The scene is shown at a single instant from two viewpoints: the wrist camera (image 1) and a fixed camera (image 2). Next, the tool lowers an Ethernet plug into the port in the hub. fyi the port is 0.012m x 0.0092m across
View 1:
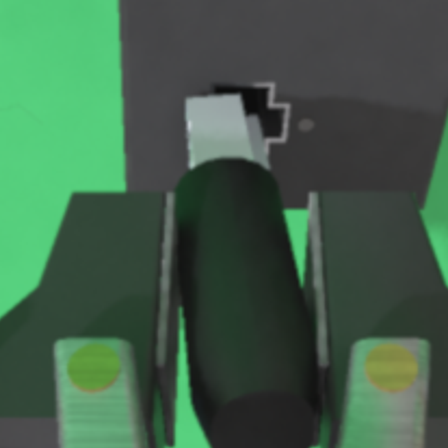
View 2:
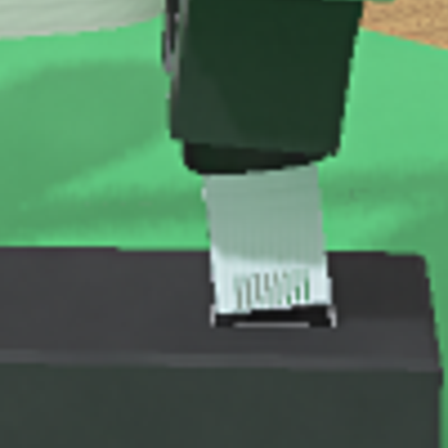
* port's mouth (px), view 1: (239, 122)
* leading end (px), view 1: (214, 134)
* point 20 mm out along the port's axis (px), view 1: (248, 236)
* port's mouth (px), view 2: (273, 316)
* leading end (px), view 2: (272, 303)
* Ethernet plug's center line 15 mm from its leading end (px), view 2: (258, 161)
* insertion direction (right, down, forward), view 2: [0.00, 0.96, 0.28]
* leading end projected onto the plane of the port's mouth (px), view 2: (272, 325)
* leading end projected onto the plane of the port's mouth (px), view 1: (213, 121)

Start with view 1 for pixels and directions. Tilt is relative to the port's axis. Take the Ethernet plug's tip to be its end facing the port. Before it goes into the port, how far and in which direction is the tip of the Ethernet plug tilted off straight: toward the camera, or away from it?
6° away from the camera

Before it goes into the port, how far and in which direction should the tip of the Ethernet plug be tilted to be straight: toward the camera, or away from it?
6° toward the camera

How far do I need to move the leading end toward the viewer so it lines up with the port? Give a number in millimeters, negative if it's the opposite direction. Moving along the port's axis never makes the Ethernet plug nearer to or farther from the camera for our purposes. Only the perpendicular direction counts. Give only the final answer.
0

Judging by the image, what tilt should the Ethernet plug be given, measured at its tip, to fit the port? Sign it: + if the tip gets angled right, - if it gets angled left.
4°

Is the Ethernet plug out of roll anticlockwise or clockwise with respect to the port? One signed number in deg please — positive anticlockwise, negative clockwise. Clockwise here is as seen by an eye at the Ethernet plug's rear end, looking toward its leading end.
3

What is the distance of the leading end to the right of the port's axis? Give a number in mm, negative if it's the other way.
-3

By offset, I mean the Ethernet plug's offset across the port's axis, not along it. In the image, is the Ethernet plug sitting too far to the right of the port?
No
